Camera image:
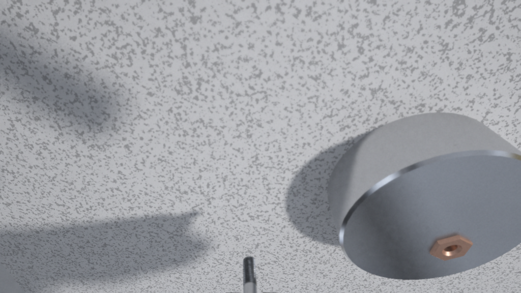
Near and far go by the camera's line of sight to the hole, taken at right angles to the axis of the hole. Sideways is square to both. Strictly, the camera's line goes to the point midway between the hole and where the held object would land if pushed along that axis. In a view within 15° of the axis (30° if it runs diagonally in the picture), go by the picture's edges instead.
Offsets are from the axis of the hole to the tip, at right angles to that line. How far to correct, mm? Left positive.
-63.8 mm
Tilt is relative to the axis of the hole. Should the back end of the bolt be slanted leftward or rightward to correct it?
It should be slanted leftward.
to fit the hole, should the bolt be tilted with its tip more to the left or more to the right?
right
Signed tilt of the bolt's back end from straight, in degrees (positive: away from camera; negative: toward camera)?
-9°
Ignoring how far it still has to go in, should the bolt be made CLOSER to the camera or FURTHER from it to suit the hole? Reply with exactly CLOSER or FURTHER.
FURTHER
